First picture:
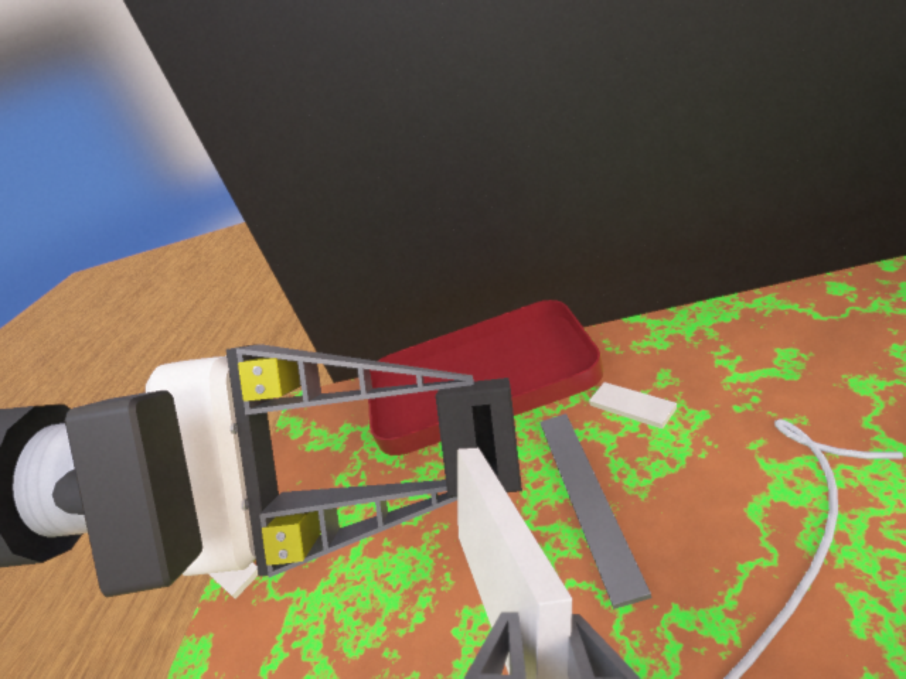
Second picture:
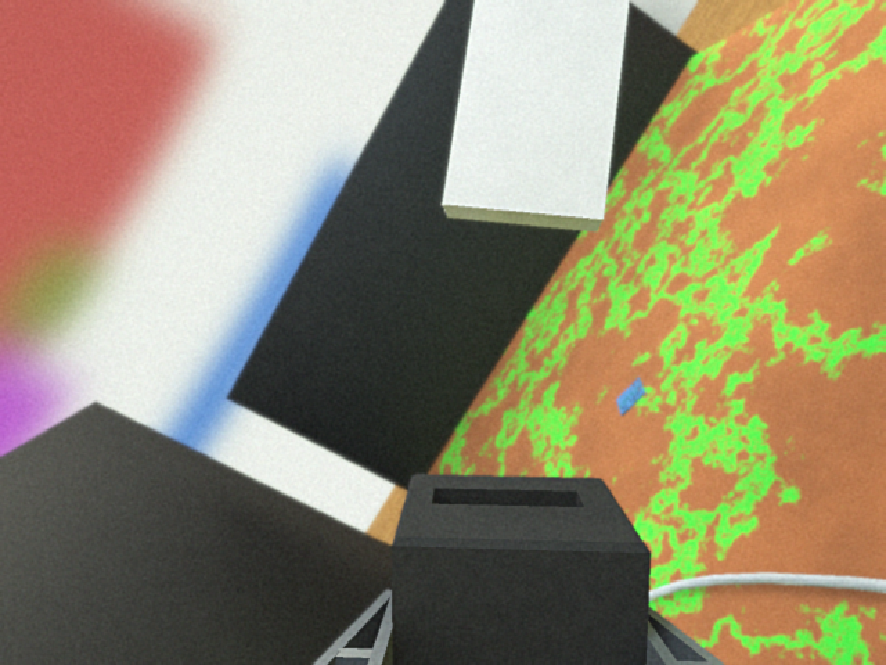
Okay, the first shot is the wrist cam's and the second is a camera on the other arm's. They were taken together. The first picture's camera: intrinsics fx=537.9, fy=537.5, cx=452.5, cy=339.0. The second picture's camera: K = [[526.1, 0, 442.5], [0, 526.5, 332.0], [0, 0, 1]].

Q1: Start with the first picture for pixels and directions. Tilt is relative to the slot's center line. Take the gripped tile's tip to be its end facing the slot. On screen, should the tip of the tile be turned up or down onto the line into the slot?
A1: down

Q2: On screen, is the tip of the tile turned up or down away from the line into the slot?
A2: up

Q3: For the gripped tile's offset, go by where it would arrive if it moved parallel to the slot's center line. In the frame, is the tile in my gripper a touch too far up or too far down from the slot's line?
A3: down

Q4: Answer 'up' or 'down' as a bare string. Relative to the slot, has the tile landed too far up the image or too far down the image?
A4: down

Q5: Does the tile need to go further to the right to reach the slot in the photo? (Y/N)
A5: Y

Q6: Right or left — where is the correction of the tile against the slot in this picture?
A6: Right

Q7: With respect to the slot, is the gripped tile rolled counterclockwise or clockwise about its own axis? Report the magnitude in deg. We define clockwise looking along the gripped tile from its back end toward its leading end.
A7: 6° clockwise

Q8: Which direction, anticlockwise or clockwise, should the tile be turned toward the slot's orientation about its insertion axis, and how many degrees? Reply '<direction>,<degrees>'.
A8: anticlockwise,6

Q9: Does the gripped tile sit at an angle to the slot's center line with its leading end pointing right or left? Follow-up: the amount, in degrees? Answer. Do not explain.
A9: 15° left

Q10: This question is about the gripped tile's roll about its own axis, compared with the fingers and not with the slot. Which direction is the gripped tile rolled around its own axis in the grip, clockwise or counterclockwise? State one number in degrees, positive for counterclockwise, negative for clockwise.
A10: -1
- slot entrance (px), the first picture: (485, 440)
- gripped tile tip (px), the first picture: (468, 492)
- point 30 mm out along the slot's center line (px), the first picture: (483, 461)
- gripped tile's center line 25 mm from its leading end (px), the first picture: (487, 533)
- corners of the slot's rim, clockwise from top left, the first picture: (471, 406), (490, 404), (498, 475), (480, 477)
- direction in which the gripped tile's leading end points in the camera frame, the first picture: [-0.18, -0.17, 0.97]
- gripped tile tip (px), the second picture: (520, 218)
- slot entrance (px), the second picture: (506, 497)
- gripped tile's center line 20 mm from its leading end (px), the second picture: (534, 120)
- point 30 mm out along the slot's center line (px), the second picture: (508, 354)
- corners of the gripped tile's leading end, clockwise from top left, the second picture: (442, 204), (603, 220), (597, 232), (446, 217)
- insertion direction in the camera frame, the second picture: [0.00, 0.99, 0.11]
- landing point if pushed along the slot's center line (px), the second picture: (515, 507)
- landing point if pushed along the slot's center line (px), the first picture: (474, 445)

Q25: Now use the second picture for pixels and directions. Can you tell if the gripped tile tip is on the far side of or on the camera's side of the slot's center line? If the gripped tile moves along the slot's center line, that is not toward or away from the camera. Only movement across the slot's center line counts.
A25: camera's side

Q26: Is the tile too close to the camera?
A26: Yes.
